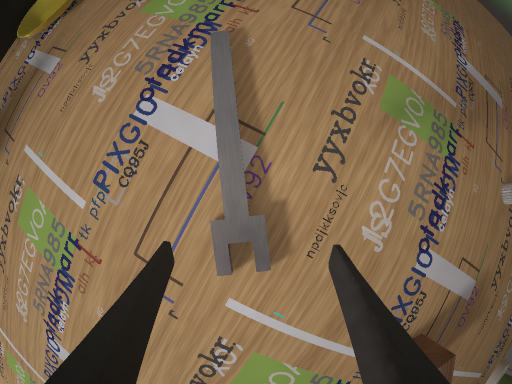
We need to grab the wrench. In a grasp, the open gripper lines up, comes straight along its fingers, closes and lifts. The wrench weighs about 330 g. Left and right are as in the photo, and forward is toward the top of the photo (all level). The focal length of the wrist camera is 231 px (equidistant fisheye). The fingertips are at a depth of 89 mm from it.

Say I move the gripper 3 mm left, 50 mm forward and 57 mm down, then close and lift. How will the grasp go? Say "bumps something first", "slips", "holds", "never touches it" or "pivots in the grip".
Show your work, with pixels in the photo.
Open fingertips: (199, 163) and (297, 165)
Their height above the table: 23 mm
Way in: clear.
Between the pads: nothing. They close 11 mm short of it.
Answer: never touches it

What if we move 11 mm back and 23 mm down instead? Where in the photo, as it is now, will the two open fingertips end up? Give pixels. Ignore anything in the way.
(187, 266) and (315, 269)

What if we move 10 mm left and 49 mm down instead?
(183, 239) and (288, 242)
